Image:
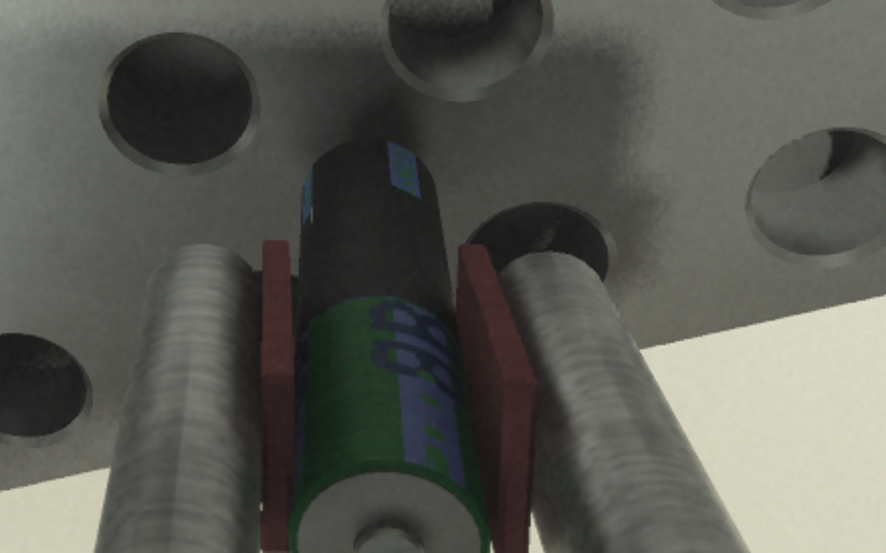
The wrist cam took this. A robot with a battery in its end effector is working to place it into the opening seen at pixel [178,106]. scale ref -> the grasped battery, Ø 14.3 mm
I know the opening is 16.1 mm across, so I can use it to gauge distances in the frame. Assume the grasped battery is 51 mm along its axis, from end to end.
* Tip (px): (369, 197)
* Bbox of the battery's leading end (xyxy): [302, 137, 436, 254]
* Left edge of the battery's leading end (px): (302, 195)
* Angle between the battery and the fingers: 7°
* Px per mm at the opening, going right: 9.1
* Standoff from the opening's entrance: 6 mm
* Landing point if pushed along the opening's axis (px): (365, 169)
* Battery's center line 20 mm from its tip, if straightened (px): (384, 315)
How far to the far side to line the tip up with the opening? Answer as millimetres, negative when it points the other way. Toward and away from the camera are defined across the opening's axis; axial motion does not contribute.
-8
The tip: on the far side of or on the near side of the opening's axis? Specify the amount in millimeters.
8 mm to the far side
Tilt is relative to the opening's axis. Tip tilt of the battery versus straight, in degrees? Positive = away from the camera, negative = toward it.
+4°
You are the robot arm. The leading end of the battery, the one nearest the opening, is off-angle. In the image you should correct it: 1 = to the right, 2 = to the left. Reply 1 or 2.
2
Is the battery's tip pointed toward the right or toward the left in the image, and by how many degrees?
Toward the right, 3°
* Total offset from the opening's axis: 22 mm
